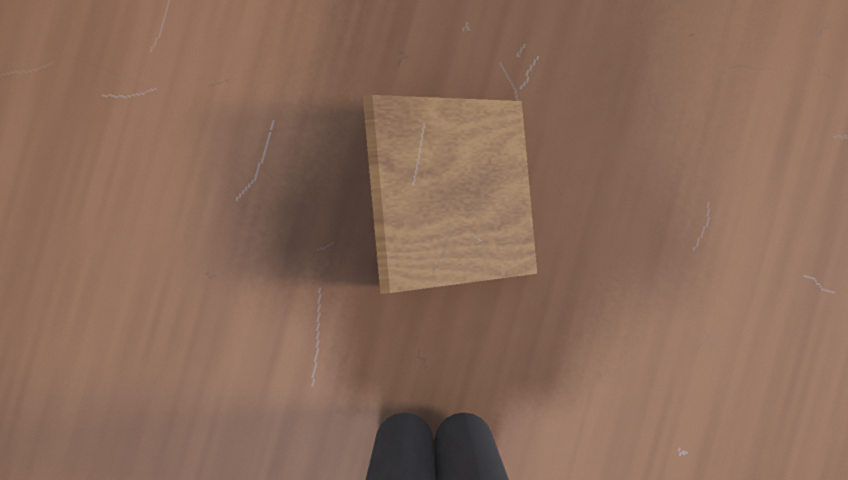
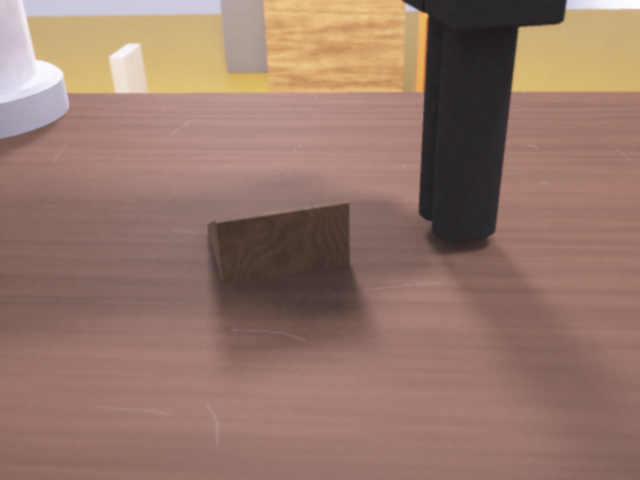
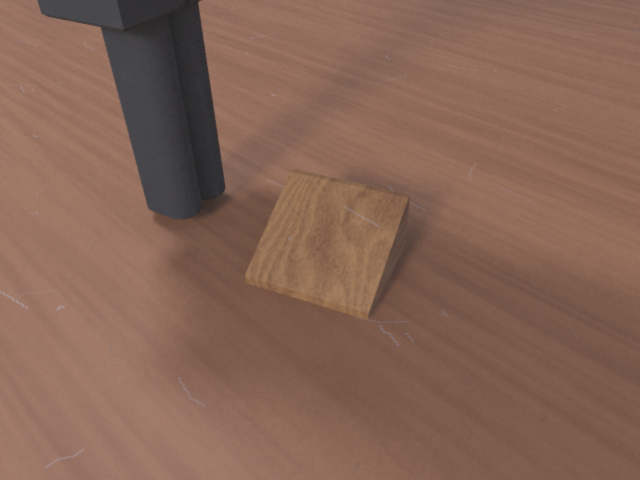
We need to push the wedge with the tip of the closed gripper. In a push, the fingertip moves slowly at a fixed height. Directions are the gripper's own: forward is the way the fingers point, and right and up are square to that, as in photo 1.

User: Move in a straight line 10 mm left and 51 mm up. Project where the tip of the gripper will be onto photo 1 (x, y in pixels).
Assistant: (391, 240)

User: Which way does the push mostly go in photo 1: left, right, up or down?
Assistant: up

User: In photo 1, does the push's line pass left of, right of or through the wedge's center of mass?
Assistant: Left of it

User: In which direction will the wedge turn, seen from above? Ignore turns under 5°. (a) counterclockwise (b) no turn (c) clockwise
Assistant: c
